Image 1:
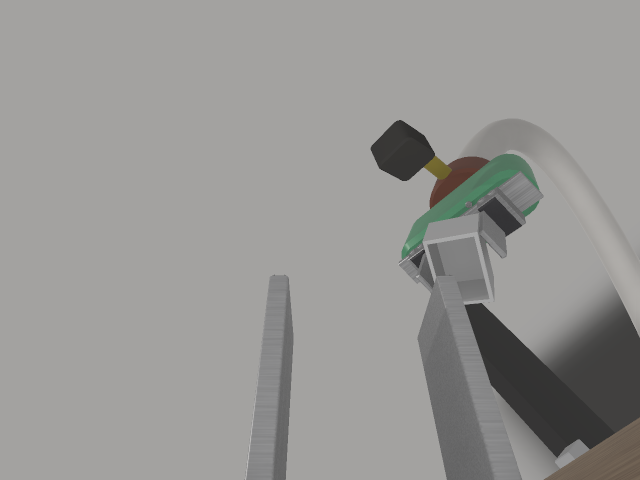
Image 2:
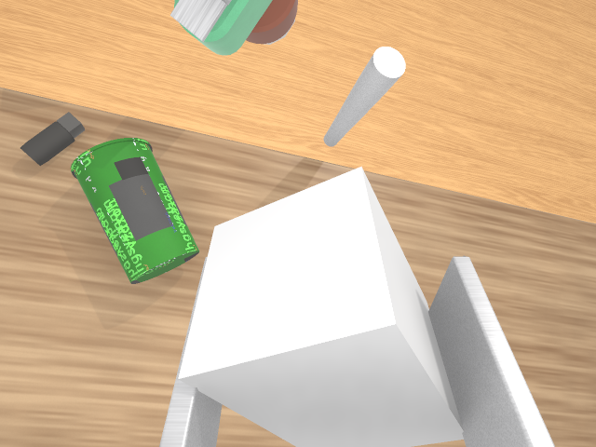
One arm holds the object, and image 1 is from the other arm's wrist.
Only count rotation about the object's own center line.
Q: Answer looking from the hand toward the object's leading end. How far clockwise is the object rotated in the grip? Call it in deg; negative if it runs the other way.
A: -28
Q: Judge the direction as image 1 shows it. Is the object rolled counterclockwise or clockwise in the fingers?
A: clockwise
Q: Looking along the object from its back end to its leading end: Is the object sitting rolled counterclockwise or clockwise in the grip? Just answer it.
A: counterclockwise
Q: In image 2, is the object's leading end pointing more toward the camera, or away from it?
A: away
